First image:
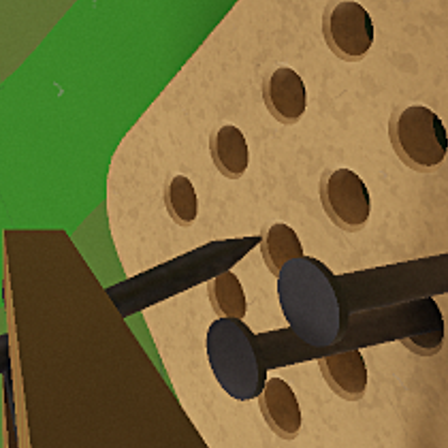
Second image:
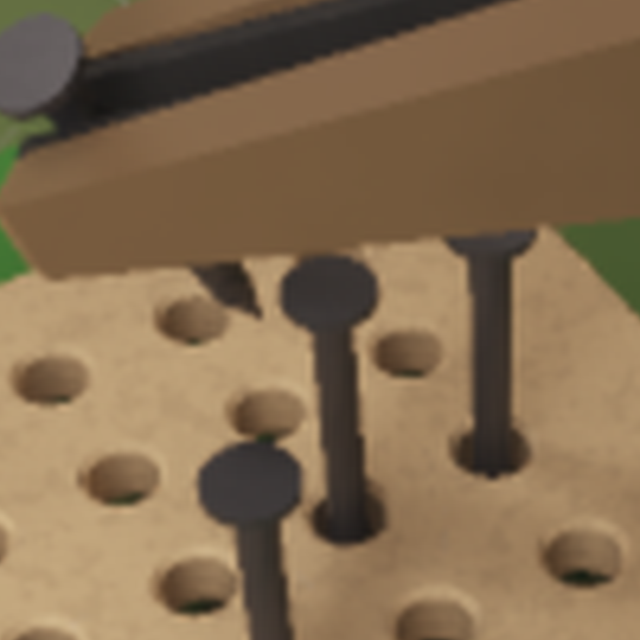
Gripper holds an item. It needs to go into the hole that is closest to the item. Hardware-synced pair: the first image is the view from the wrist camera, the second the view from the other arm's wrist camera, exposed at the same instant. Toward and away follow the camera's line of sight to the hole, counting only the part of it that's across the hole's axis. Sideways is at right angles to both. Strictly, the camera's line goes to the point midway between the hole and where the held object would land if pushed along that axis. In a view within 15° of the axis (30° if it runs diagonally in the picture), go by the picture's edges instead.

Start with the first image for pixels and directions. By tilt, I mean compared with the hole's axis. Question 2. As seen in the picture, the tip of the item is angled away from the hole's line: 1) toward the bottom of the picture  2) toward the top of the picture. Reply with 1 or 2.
2

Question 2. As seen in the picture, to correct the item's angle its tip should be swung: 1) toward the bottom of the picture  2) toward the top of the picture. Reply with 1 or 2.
1

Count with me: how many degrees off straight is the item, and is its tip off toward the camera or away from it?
22 degrees, toward the camera.

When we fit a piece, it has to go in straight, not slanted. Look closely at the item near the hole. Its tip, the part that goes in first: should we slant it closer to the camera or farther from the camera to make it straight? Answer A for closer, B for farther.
B

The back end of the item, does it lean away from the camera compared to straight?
Yes

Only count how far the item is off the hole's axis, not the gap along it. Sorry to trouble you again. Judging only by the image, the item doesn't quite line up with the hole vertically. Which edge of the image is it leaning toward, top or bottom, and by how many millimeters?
Bottom, 2.6 mm

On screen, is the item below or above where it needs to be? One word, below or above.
below
